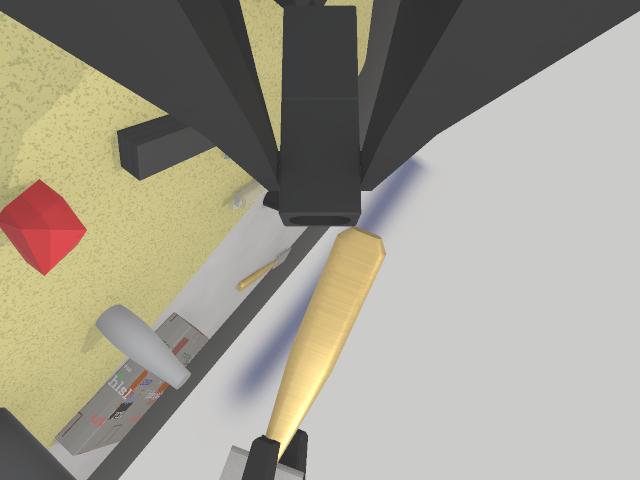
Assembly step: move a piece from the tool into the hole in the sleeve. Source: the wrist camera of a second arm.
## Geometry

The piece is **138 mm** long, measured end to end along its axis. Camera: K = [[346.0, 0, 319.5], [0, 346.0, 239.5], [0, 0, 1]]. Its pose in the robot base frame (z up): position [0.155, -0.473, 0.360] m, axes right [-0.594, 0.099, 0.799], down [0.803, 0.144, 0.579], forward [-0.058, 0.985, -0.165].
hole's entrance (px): (319, 220)
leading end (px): (366, 232)
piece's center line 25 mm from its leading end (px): (337, 301)
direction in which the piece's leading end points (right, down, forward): [0.35, -0.89, -0.29]
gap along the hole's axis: 4 mm
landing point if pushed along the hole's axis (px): (366, 220)
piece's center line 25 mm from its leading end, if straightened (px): (369, 316)
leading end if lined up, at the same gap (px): (319, 232)
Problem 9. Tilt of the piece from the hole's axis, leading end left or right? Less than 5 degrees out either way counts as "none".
right
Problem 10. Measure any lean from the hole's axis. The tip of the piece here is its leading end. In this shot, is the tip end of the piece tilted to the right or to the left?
It's tilted to the right.
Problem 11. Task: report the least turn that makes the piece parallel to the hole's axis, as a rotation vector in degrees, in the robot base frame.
[14, -24, -21]
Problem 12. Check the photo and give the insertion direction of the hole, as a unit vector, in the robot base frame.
[-0.80, 0.04, -0.60]
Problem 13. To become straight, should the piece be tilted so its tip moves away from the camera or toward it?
It should be tilted so its tip moves away from the camera.
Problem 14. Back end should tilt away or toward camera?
toward
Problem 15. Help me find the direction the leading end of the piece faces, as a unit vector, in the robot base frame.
[-0.91, -0.38, -0.19]
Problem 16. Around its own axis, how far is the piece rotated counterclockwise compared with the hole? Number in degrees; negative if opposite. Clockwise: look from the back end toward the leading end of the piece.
1
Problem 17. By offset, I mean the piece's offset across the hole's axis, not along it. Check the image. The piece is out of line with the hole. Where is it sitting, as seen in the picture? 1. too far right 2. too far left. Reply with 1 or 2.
1
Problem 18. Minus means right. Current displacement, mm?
-14 mm
